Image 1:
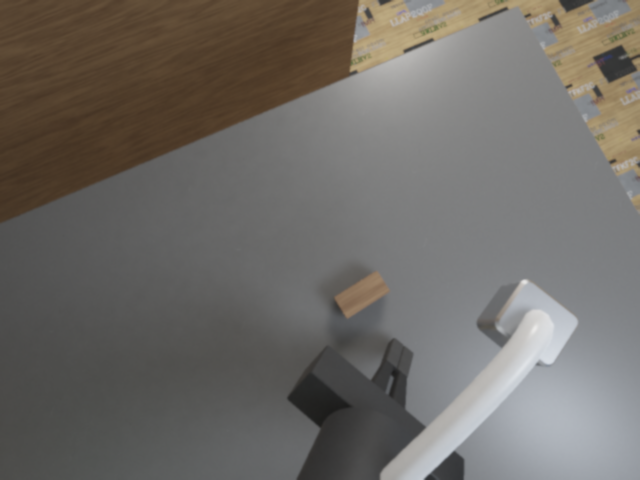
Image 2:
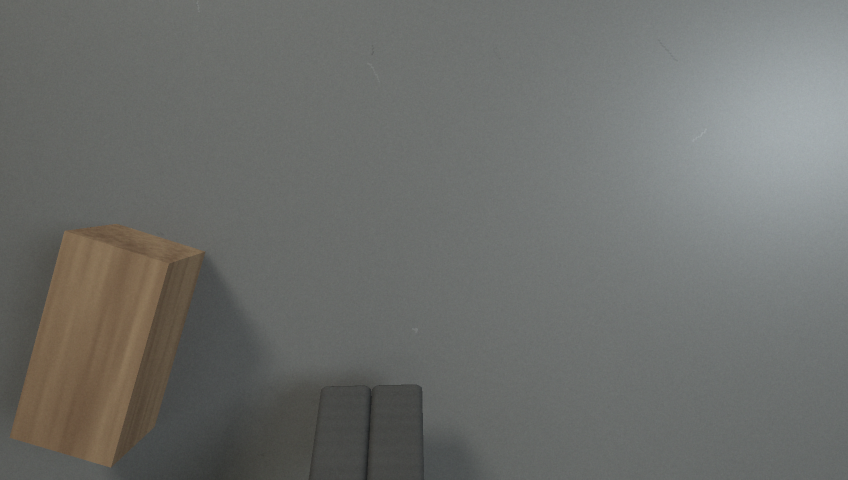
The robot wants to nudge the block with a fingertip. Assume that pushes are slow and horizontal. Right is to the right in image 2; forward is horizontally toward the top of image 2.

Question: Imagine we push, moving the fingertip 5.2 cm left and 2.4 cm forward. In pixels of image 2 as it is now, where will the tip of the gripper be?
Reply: (120, 287)

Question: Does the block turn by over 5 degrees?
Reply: Yes
